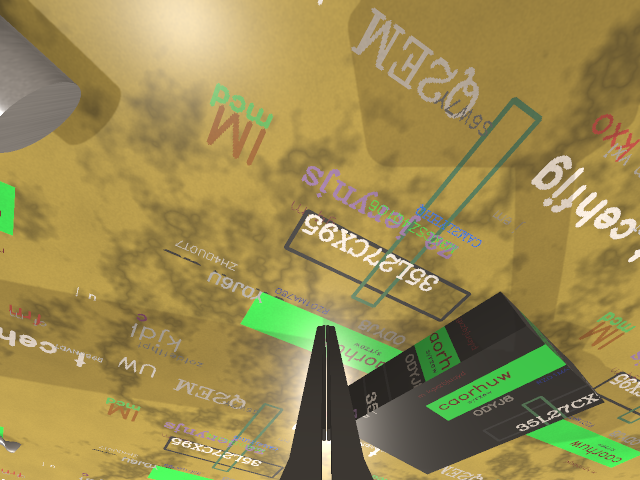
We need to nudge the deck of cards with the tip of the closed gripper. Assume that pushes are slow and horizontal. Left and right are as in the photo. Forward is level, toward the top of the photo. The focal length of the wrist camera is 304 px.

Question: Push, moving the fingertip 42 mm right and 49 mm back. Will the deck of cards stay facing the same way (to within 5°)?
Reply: No.
